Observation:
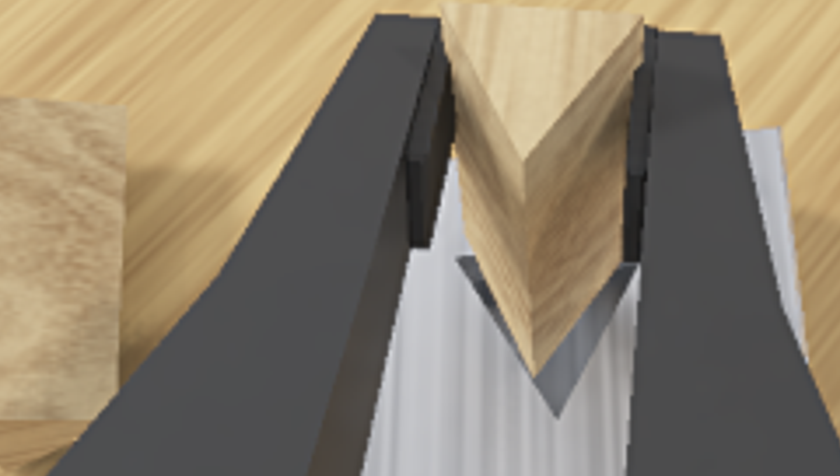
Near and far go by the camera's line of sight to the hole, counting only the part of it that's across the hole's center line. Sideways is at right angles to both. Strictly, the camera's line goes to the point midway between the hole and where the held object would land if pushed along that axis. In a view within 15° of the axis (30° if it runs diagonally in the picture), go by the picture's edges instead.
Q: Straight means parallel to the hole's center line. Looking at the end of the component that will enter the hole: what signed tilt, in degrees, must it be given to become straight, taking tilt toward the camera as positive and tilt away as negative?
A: -2°
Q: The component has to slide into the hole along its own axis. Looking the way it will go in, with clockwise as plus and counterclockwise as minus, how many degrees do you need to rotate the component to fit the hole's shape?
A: -6°
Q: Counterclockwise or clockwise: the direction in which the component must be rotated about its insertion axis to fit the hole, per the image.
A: counterclockwise
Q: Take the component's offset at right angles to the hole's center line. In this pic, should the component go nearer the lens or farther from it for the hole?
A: Farther
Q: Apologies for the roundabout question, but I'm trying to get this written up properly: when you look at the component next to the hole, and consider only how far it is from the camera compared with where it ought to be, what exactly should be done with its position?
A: Move it farther from the camera
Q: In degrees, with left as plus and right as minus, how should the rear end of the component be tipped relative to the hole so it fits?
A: +8°
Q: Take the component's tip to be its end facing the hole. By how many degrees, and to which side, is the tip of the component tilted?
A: 8° to the left
